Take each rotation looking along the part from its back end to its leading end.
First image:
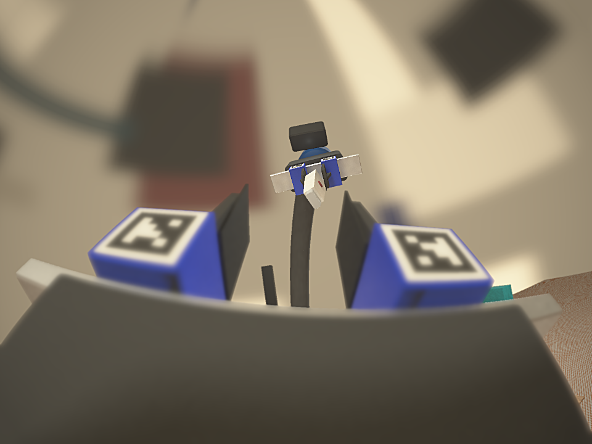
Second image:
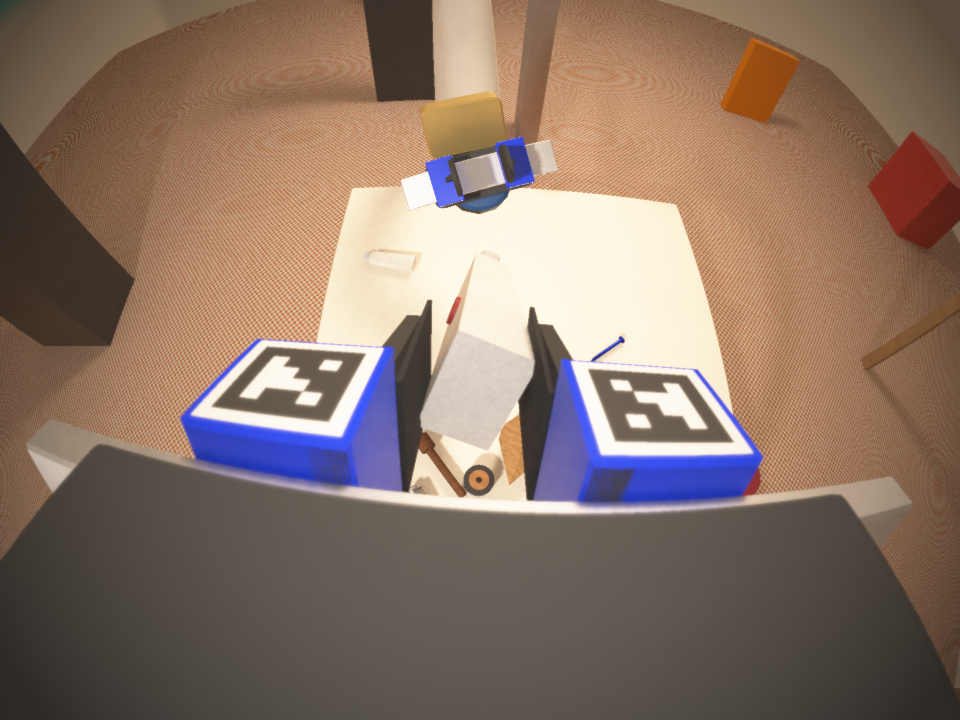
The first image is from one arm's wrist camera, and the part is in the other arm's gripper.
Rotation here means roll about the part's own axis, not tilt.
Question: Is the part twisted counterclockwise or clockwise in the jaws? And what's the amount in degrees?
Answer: 20° clockwise
